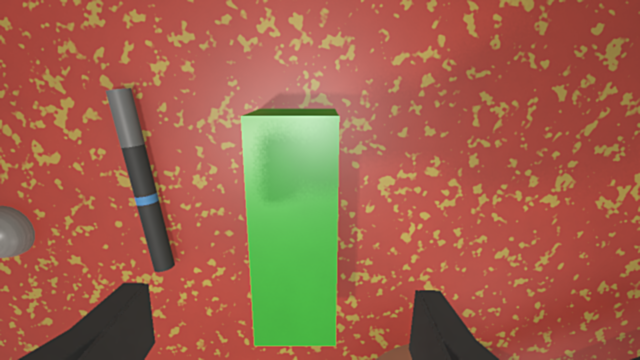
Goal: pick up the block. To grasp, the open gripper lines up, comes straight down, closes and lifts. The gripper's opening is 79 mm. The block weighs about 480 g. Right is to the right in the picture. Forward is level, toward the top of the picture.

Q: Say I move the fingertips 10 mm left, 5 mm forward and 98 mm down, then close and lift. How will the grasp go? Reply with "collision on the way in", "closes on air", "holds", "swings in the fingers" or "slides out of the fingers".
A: closes on air

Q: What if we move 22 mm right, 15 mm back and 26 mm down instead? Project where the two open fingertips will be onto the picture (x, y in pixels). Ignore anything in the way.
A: [245, 305] and [449, 310]

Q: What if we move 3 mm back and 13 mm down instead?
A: [171, 295] and [401, 301]

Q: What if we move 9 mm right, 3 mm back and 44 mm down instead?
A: [221, 253] and [405, 258]

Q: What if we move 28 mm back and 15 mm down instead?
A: [180, 353] and [396, 359]

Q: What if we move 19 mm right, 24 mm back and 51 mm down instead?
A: [251, 287] and [421, 291]

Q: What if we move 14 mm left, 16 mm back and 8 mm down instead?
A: [128, 339] and [361, 344]

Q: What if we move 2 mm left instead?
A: [145, 313] and [404, 319]

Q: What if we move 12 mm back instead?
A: [157, 346] and [408, 353]
